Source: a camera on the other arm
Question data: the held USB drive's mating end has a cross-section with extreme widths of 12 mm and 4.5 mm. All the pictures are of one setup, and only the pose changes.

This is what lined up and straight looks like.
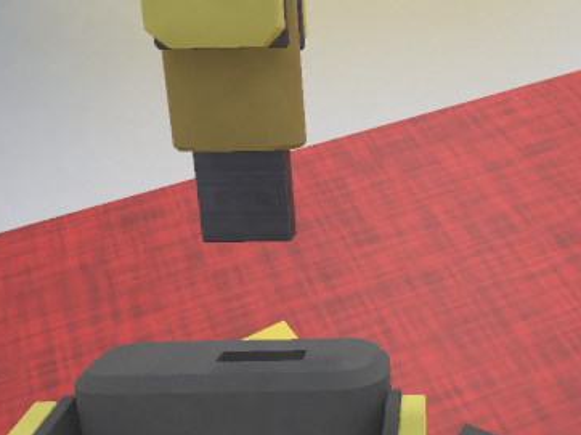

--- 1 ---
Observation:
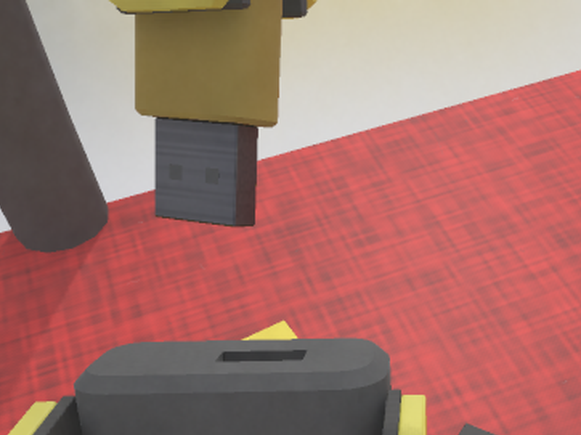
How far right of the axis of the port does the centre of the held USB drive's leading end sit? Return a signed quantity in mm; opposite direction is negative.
-5.5

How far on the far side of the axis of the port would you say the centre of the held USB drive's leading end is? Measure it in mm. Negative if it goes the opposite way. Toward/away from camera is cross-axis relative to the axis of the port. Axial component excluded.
-8.6

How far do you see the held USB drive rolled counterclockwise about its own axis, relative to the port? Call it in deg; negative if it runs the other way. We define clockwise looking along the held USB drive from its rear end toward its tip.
-22.7

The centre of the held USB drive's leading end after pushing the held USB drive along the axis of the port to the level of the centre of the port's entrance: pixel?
(222, 378)

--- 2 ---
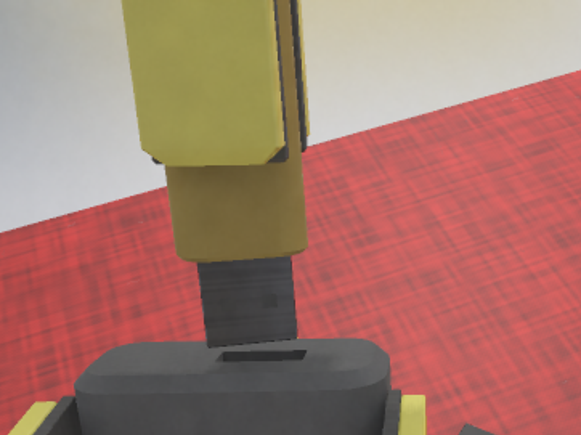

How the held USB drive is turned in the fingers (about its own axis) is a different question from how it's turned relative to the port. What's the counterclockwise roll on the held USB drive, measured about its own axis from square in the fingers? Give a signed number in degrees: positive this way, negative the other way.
16.2

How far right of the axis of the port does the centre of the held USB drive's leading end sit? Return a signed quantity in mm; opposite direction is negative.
-1.1

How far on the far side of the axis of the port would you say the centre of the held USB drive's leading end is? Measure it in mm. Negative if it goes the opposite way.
-4.7

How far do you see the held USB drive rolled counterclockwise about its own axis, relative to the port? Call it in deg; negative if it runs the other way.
16.2

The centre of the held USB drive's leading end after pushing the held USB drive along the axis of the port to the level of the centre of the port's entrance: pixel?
(254, 366)
